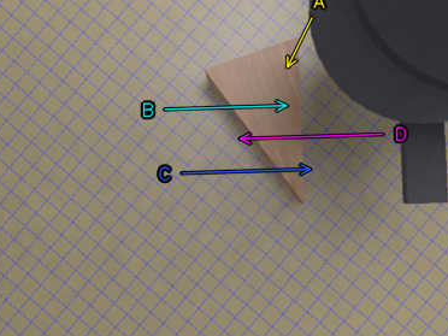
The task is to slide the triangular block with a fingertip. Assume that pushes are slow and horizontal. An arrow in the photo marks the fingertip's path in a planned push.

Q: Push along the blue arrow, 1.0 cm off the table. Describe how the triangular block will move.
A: It slides, and turns counterclockwise by about 30° (seen from above).
